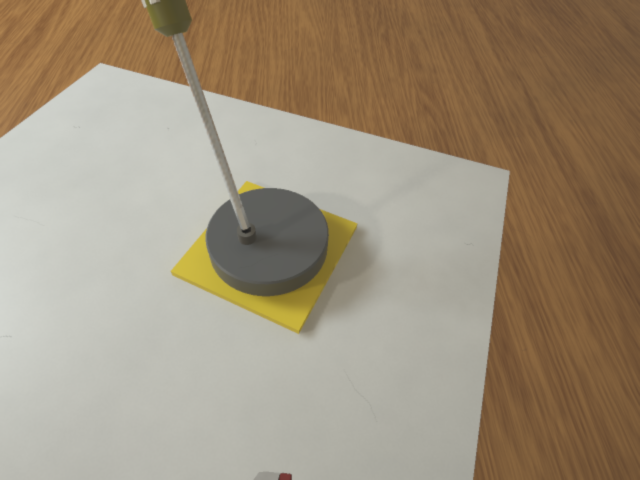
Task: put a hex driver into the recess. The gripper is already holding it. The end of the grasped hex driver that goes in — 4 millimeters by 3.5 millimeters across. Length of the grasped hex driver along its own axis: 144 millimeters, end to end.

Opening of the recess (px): (246, 229)
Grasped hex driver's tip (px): (245, 228)
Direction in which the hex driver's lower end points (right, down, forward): [0.23, 0.87, 0.44]
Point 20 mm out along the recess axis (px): (241, 198)
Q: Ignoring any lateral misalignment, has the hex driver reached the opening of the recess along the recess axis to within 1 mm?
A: Yes
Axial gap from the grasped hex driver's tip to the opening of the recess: 1.0 mm
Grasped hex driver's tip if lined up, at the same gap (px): (245, 228)
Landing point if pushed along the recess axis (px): (245, 229)
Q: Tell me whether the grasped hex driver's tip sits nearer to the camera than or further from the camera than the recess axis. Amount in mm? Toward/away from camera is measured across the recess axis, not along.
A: 0.1 mm further
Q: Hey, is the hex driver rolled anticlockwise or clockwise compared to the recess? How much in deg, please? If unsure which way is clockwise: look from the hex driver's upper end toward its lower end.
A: Can't tell exactly from this view: probably between 29° clockwise and 4° anticlockwise. I'd look again from closer, or from another side.
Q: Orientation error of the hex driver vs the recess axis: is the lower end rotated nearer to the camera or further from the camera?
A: Nearer
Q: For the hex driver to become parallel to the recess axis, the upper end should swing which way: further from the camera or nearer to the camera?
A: Nearer
